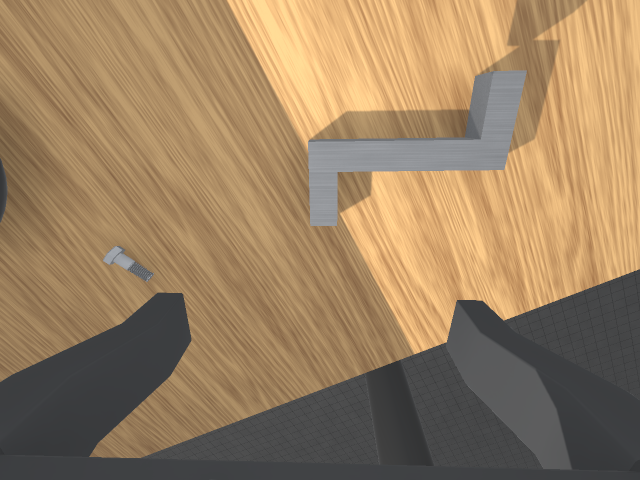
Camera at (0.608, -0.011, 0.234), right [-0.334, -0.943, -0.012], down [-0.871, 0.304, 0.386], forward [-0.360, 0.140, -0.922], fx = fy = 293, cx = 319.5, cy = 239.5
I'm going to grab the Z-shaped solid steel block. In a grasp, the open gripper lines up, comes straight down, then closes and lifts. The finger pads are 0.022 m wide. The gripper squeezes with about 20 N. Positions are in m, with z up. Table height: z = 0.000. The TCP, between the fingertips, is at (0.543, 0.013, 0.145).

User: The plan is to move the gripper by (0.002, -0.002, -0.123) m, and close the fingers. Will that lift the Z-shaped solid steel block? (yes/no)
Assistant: no

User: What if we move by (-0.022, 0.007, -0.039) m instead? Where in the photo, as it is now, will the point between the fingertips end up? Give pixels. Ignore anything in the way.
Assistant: (321, 308)

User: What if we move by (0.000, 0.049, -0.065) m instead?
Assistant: (244, 273)
